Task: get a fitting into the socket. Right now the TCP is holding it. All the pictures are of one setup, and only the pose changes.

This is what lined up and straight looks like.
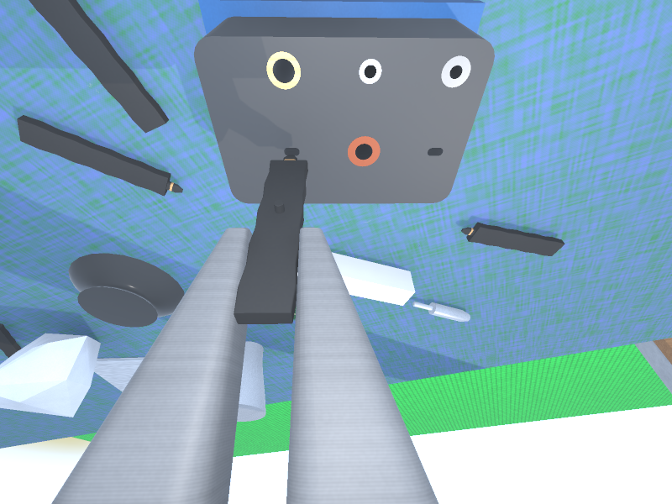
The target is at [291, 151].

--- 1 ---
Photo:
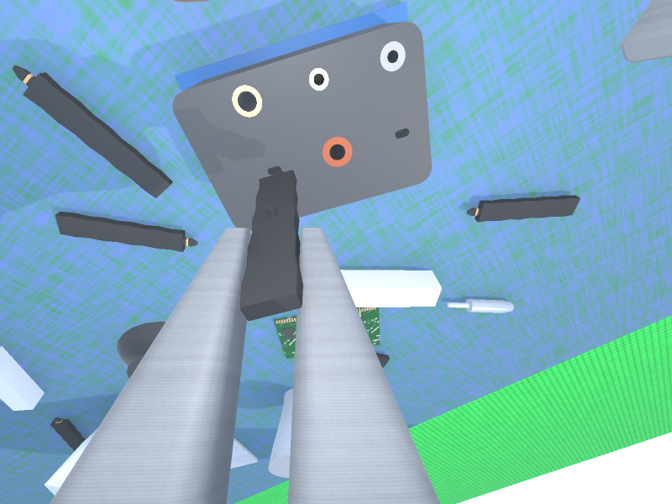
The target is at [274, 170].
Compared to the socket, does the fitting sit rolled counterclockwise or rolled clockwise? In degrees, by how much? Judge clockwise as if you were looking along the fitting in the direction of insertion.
Clockwise, 1 degree

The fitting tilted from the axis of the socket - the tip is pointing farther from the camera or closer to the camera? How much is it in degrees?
Closer, 2 degrees

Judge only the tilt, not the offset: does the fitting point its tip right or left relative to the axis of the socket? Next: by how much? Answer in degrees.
Left, 2 degrees

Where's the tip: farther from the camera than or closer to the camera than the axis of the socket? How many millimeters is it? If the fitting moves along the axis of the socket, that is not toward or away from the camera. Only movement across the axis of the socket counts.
Closer, 4.0 mm

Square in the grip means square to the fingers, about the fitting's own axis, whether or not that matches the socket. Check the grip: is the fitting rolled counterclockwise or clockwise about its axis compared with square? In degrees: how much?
Counterclockwise, 14 degrees

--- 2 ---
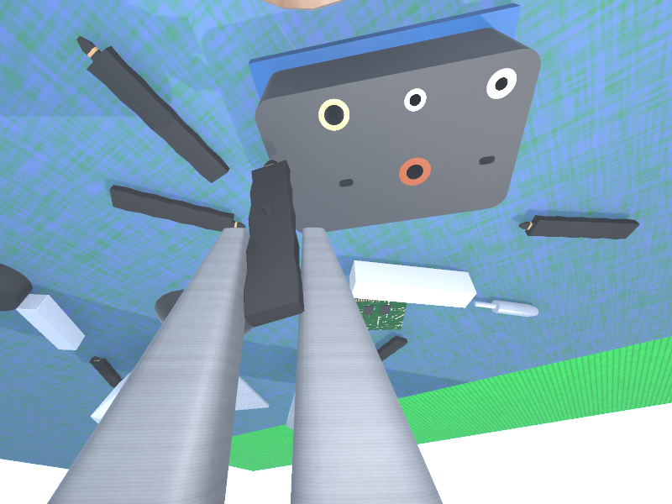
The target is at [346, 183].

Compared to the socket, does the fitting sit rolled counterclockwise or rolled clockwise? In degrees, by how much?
Counterclockwise, 4 degrees

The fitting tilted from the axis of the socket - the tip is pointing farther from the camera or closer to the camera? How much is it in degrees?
Farther, 3 degrees

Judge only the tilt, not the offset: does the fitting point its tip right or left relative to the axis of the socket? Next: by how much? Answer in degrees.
Left, 8 degrees

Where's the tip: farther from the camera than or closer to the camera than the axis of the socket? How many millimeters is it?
Closer, 6.9 mm

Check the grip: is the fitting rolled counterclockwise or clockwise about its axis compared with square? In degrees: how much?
Counterclockwise, 15 degrees

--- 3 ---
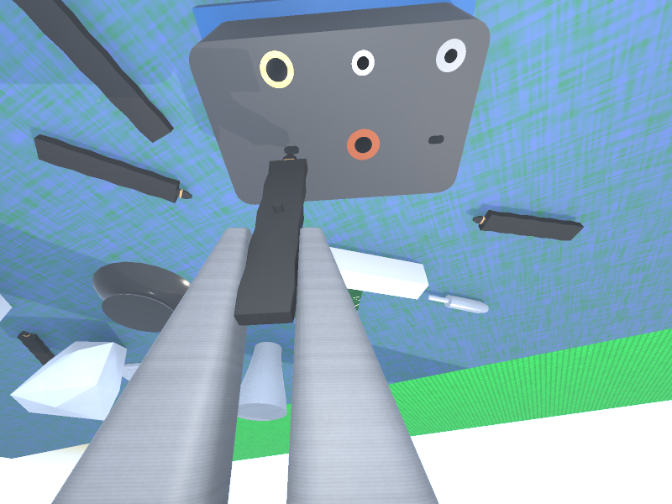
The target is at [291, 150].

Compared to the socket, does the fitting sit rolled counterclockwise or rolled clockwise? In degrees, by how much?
0 degrees

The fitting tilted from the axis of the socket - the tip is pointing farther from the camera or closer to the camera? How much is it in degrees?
0 degrees

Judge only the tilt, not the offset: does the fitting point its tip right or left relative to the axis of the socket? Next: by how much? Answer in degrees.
0 degrees

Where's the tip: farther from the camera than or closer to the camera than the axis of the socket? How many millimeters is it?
Closer, 0.2 mm

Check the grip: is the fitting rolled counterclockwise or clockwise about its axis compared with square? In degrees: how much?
Counterclockwise, 4 degrees
